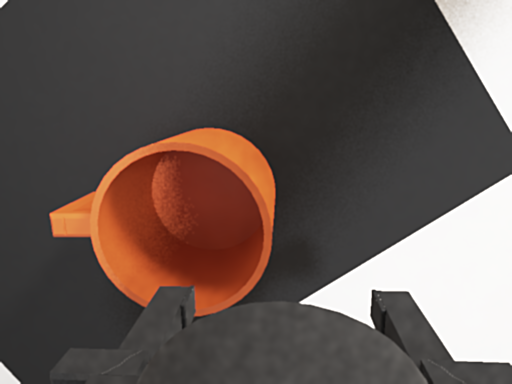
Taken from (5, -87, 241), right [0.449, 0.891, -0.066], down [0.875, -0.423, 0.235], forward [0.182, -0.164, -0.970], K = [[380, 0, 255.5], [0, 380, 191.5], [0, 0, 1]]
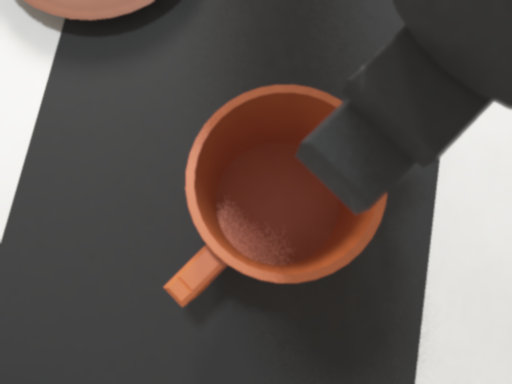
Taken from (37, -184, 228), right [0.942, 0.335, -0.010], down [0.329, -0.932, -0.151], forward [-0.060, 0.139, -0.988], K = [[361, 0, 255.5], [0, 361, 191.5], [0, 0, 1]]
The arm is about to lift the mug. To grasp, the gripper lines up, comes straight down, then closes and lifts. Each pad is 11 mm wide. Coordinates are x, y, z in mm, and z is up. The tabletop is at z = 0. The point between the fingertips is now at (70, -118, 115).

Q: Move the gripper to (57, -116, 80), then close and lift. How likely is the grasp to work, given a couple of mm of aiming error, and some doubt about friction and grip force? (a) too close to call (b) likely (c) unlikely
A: a

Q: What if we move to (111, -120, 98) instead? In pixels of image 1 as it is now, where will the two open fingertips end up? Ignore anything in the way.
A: (244, 359) and (394, 364)

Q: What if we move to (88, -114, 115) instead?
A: (225, 333) and (398, 338)
